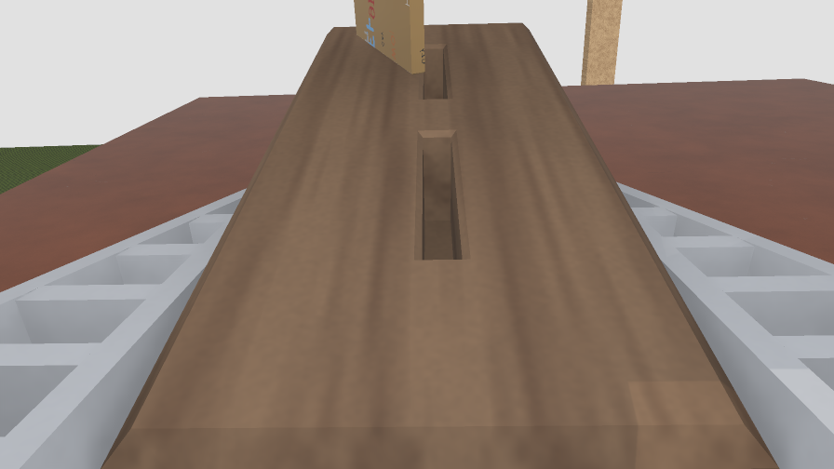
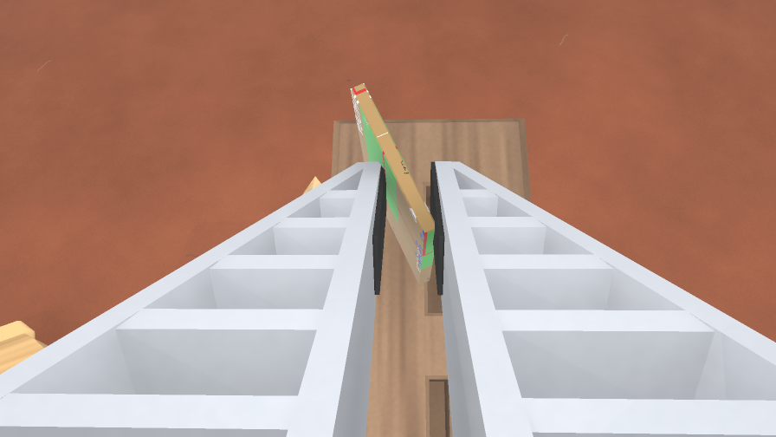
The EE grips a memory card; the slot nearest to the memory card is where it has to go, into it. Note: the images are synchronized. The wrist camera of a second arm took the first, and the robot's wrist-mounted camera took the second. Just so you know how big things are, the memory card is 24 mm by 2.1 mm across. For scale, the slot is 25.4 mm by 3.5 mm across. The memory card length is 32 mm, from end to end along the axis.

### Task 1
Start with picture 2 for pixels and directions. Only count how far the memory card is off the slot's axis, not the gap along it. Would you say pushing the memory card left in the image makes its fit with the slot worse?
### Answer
Yes

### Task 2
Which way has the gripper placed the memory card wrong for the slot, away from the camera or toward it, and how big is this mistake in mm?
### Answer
Away from the camera, 2.9 mm.

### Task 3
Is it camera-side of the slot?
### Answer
No.

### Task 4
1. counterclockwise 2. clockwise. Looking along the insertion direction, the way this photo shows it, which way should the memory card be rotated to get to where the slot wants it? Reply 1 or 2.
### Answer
2

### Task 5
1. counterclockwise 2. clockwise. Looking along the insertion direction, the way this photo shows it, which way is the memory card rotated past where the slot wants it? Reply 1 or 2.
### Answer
1

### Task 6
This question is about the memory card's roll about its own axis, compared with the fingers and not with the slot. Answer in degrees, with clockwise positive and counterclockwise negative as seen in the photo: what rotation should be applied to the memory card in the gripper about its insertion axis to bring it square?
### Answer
+25°

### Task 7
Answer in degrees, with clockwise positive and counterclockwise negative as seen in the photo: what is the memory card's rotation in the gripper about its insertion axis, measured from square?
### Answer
-25°
